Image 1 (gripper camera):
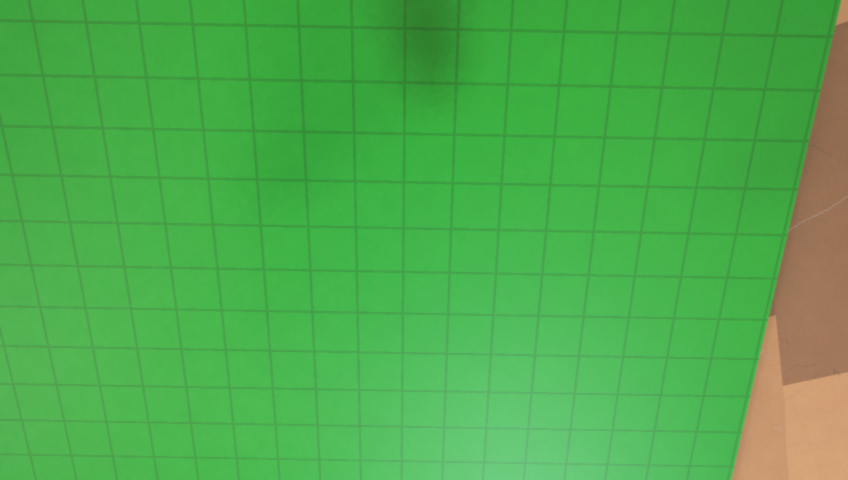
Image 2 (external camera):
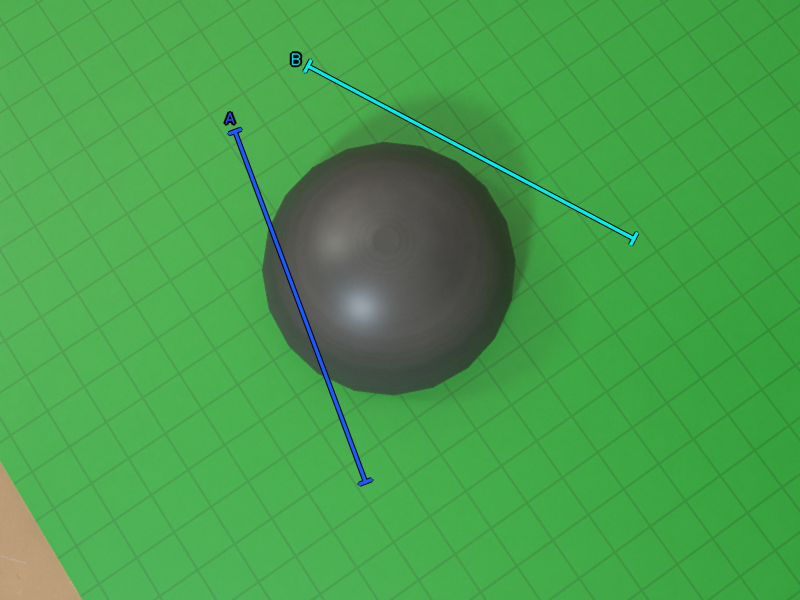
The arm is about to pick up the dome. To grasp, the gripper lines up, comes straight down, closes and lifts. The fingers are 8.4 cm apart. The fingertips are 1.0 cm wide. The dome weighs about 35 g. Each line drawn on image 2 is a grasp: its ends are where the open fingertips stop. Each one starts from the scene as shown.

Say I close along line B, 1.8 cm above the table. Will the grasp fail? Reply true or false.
true

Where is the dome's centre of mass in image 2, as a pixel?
[388, 259]

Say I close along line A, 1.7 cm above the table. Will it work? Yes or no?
No
